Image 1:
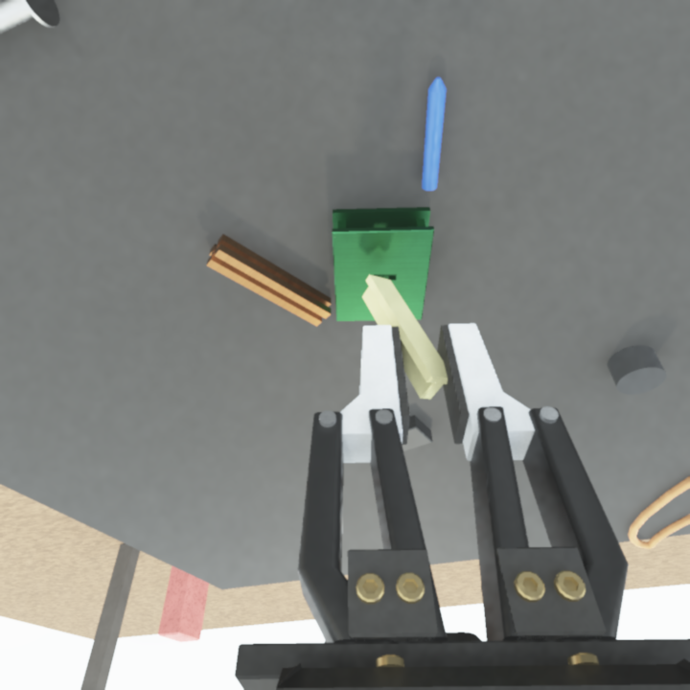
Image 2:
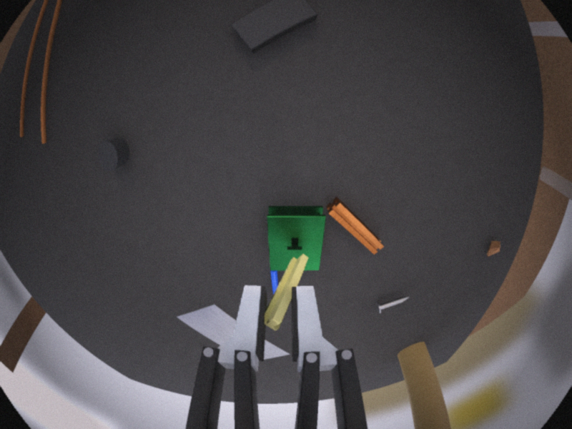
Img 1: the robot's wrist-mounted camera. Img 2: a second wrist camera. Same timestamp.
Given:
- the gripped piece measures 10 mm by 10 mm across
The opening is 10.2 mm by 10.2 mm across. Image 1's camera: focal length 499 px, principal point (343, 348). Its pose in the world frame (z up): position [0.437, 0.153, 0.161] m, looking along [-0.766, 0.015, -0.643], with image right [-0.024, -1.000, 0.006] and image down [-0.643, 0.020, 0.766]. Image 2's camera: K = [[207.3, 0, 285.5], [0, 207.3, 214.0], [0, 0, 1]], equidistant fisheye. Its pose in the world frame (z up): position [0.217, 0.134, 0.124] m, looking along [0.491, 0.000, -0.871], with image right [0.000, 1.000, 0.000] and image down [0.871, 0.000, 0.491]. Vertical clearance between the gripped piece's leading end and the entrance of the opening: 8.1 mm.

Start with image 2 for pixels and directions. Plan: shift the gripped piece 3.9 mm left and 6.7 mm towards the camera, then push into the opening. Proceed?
Not yet. Tilt the gripped piece's rear end 20° right, pivoting on its tip. Roll it 32° counterclockwise, as seen from its rear end. Then make that move, and slide it straight in.
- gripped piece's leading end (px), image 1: (372, 286)
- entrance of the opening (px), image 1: (382, 284)
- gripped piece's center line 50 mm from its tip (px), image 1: (433, 386)
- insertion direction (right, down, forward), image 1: [-0.01, -0.77, 0.64]
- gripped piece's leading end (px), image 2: (301, 259)
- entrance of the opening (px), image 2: (294, 243)
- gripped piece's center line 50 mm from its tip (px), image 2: (272, 322)
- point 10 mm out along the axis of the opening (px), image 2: (295, 253)
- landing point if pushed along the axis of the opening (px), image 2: (300, 251)
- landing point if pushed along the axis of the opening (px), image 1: (371, 272)

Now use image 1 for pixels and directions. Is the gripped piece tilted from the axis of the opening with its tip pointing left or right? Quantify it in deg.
left, 20°
